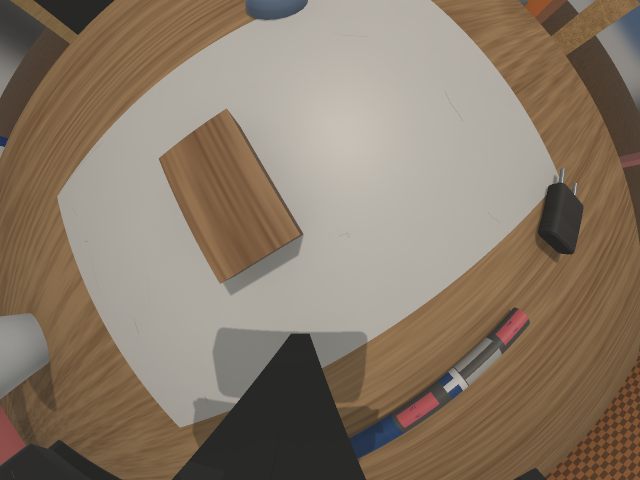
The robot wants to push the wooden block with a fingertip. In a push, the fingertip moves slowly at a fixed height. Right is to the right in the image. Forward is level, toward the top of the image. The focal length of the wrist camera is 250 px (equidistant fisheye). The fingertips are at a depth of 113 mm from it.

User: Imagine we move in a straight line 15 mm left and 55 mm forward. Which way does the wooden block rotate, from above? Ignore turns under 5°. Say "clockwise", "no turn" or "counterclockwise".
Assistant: counterclockwise
